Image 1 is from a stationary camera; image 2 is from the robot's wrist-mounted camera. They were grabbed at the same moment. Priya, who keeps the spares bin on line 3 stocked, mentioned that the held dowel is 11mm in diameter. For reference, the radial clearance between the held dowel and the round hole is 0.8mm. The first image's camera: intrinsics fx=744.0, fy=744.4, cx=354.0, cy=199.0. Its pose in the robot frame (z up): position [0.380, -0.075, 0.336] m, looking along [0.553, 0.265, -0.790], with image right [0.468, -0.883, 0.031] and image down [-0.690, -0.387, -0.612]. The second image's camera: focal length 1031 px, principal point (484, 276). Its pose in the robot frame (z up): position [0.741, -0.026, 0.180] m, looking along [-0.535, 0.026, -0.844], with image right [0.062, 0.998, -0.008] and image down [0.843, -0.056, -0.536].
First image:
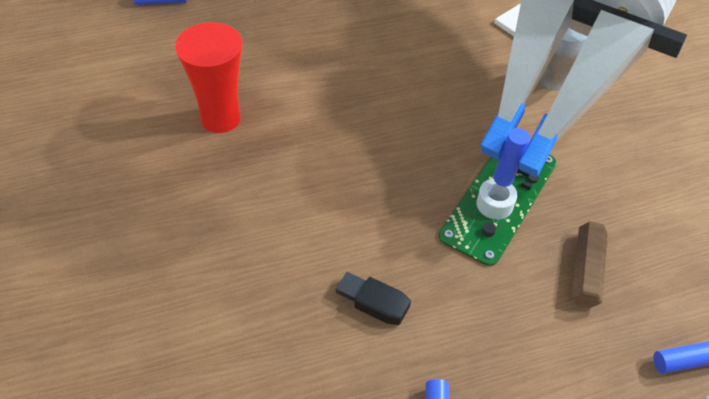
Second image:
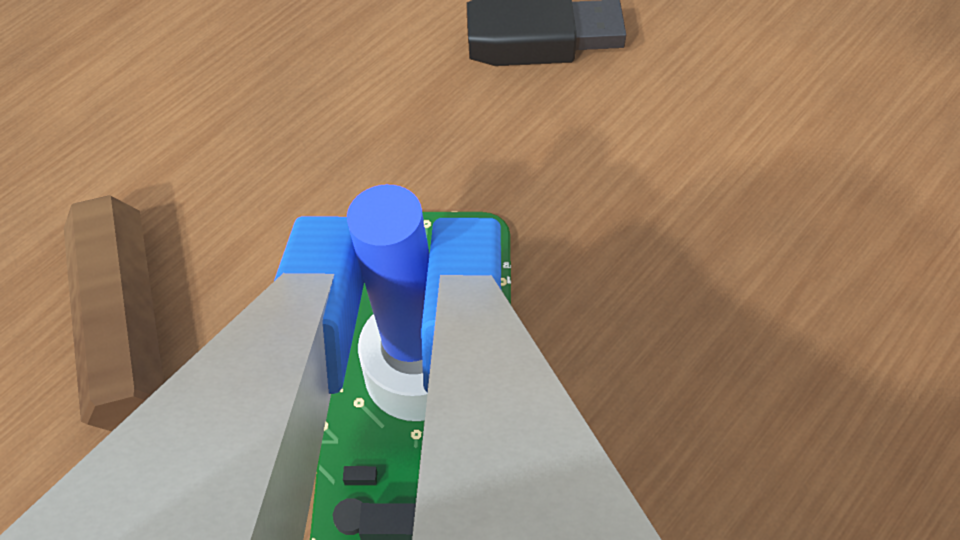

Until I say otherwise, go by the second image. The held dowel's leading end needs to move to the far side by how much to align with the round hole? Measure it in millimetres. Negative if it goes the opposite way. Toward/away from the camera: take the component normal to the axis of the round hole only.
+2.9
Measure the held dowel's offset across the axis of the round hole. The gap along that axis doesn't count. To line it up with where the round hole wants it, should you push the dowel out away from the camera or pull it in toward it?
Push out
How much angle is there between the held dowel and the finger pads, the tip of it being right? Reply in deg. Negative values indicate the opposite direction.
+3
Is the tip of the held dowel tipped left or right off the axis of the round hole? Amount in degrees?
Right, 3°
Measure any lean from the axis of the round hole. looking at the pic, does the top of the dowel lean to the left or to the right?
left
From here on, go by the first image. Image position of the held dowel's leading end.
(503, 178)
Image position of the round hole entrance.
(498, 192)
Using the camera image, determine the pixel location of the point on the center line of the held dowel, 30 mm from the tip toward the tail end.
(516, 143)
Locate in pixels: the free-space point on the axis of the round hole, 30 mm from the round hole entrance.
(509, 156)
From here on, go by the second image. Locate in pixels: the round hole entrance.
(414, 343)
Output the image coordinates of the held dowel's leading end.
(412, 334)
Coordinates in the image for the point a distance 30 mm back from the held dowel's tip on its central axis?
(389, 236)
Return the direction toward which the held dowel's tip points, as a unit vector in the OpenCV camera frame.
[0.06, 0.54, 0.84]
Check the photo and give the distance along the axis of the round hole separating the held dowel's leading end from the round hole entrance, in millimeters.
8.8 mm
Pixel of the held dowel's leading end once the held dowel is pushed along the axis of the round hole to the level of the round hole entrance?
(415, 357)
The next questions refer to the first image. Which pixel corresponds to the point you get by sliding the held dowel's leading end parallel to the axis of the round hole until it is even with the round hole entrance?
(500, 188)
